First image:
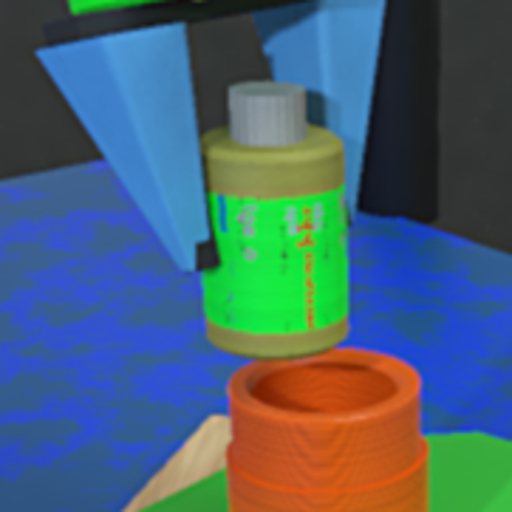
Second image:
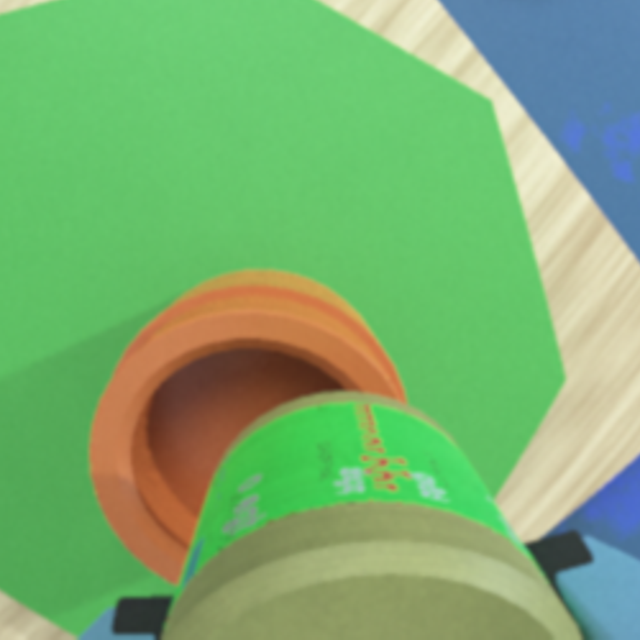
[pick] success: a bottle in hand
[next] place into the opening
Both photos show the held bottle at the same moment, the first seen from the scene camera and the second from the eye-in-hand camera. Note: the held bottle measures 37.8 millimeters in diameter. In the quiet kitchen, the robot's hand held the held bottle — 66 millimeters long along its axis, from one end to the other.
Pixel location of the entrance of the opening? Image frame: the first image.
x=324, y=381
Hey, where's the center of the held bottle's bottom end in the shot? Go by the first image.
x=278, y=338
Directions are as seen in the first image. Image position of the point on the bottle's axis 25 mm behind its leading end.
x=274, y=247
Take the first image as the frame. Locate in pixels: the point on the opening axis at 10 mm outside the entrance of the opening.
x=323, y=347
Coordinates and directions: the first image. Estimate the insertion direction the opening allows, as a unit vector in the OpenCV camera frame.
[-0.01, 0.87, 0.49]
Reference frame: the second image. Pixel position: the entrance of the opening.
x=251, y=467
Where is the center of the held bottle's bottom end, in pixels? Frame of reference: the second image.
x=341, y=510
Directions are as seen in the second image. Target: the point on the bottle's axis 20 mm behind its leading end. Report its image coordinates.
x=350, y=570
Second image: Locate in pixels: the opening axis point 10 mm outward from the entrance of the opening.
x=248, y=488
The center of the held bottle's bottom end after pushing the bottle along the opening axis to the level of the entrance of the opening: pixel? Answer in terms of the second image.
x=335, y=476
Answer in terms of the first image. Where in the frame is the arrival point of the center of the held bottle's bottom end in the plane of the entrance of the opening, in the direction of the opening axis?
x=281, y=391
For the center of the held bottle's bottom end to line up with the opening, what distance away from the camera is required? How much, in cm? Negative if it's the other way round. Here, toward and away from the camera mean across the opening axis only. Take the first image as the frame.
0.60
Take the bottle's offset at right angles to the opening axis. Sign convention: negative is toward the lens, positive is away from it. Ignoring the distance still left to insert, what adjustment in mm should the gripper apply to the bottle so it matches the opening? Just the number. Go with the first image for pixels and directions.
6.0
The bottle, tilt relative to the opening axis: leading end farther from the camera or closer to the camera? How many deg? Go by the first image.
1 degree closer
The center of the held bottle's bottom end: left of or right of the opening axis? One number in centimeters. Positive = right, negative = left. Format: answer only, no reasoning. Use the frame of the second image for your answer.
1.33
